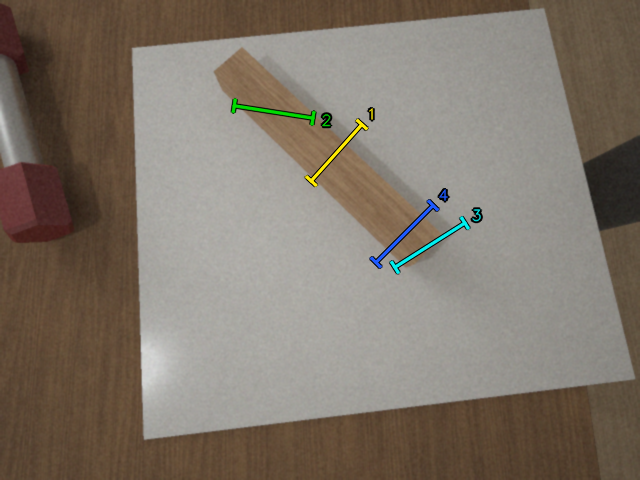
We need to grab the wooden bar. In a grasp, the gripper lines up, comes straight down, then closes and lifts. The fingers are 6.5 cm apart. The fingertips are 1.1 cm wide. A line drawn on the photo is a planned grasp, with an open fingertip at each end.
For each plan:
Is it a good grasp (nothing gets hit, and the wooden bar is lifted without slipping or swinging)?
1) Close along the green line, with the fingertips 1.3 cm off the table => No.
